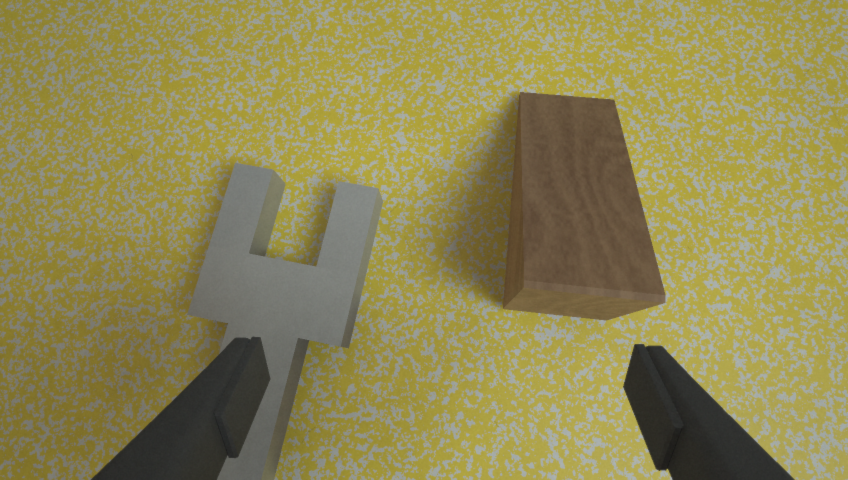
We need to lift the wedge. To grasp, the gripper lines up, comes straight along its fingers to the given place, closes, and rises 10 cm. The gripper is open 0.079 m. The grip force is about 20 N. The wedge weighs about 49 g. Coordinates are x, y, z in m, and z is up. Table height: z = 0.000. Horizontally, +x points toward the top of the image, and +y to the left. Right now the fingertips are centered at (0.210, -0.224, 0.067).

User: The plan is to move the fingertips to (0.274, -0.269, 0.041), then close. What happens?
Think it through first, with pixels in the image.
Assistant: Open fingertips: (459, 143) and (727, 143)
Their height above the table: 0.041 m
Way in: clear.
Between the pads: nothing. They close 0.008 m to the side of it.
Answer: The fingers miss it, and close on air.

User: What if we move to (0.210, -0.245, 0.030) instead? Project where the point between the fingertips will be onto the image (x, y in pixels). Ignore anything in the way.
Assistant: (518, 363)
